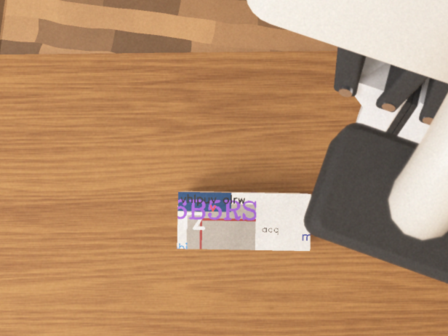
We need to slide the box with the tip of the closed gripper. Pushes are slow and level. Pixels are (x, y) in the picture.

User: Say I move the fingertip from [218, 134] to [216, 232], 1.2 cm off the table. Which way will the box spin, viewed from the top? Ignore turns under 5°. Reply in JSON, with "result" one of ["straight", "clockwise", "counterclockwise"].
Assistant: {"result": "counterclockwise"}
